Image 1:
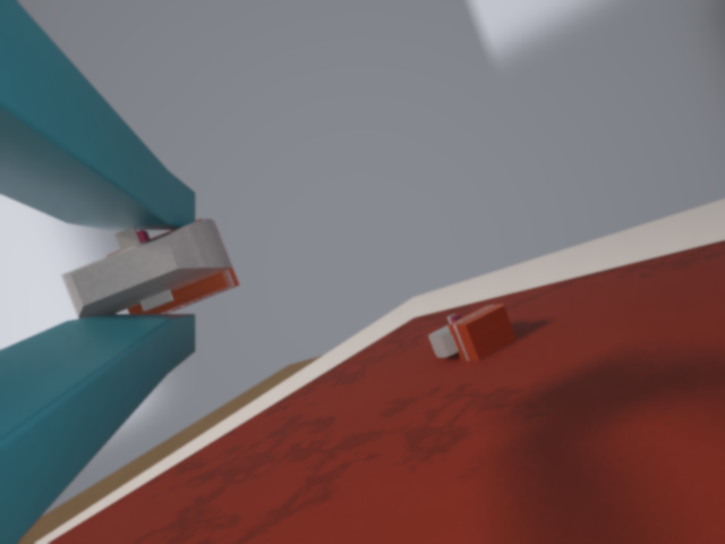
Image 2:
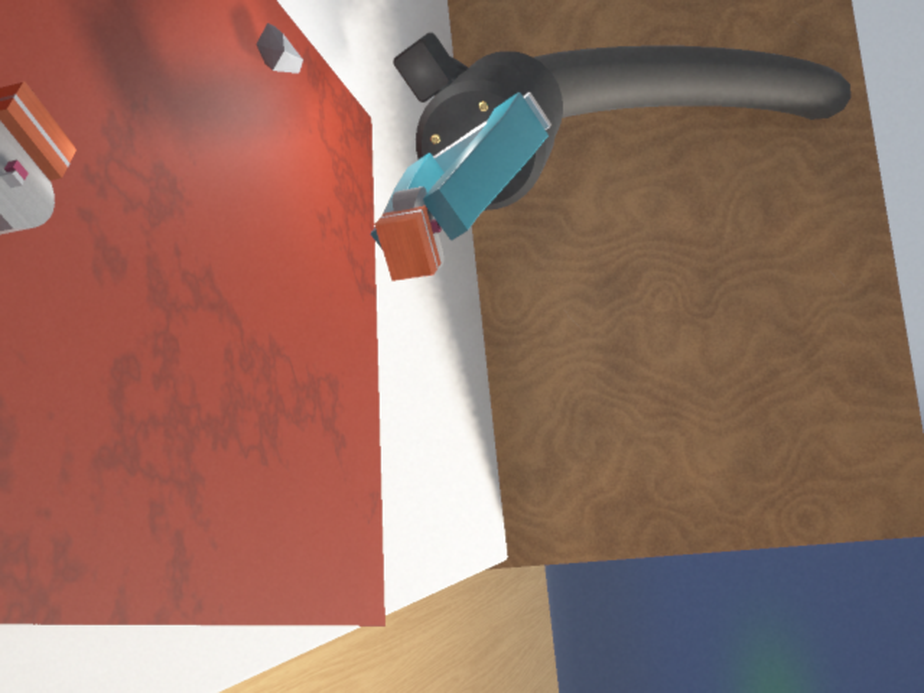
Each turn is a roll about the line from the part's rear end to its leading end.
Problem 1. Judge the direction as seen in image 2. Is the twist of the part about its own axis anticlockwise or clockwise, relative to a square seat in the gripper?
Clockwise
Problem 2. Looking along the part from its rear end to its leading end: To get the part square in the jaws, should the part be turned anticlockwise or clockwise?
Clockwise
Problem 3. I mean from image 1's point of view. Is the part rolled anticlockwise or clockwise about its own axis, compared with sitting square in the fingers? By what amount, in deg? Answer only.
Anticlockwise, 22°
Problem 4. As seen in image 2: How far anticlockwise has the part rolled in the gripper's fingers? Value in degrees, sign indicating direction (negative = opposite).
-22
